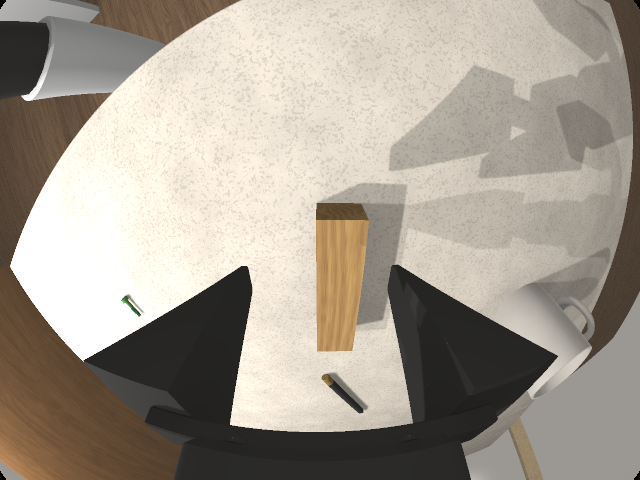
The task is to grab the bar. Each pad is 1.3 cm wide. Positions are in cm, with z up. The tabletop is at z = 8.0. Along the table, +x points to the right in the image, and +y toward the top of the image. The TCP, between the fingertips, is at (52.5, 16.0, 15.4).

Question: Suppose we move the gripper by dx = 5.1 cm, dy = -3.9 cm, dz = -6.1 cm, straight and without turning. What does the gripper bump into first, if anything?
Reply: The bar

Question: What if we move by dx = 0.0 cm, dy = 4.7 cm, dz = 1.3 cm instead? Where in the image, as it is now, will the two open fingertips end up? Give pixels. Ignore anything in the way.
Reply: (221, 181) and (418, 179)

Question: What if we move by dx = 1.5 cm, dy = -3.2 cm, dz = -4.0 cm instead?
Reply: (295, 280) and (389, 279)

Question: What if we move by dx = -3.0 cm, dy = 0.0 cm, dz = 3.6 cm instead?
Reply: (157, 330) and (322, 344)

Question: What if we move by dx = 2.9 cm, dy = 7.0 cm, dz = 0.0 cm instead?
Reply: (313, 105) and (476, 122)

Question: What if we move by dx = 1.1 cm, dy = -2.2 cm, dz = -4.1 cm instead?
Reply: (288, 267) and (386, 266)

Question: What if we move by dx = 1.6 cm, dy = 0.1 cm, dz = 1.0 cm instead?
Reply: (281, 292) and (428, 287)

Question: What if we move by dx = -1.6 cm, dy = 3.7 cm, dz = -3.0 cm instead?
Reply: (225, 179) and (349, 175)

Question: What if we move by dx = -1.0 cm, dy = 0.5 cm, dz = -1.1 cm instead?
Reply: (233, 254) and (364, 253)
